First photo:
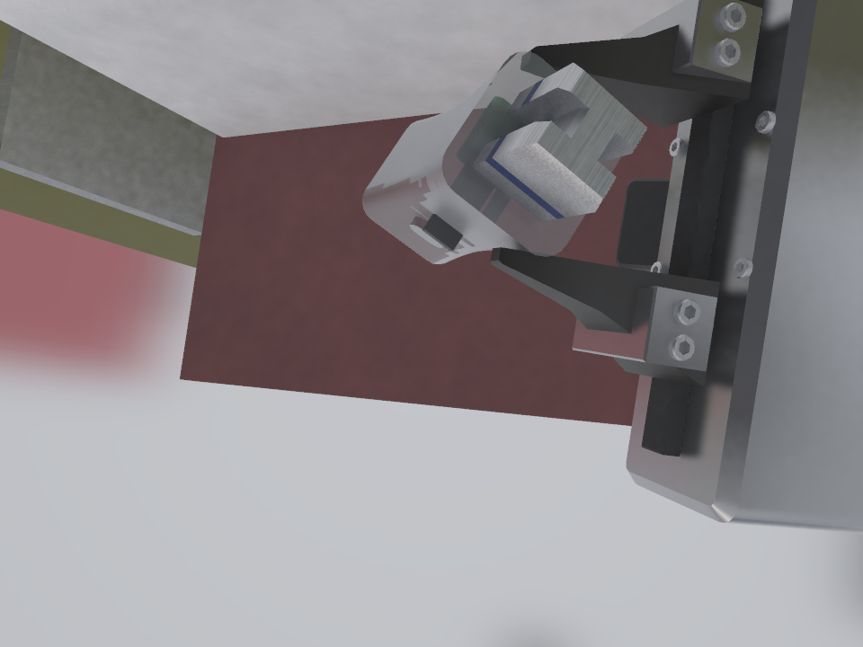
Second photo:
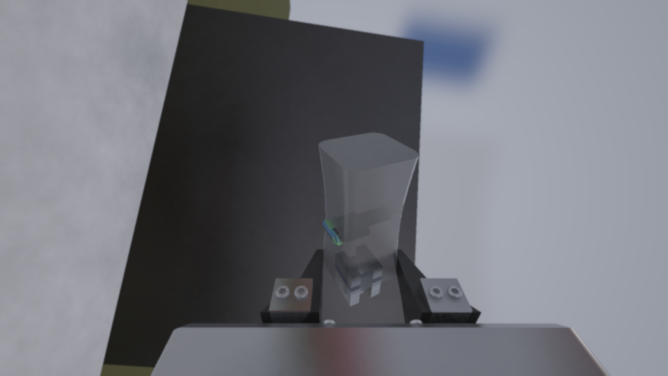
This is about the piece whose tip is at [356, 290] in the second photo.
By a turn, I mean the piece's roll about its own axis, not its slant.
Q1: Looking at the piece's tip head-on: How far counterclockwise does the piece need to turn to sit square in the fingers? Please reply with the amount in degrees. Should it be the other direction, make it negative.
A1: 25
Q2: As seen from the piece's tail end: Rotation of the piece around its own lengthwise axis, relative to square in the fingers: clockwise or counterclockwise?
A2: counterclockwise
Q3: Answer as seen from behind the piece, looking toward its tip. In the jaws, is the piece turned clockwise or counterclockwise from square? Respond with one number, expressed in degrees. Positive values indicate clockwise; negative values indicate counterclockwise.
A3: -25
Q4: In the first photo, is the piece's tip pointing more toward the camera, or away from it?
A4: toward
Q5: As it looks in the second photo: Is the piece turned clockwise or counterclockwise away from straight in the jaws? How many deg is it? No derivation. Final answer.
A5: 25 deg counterclockwise
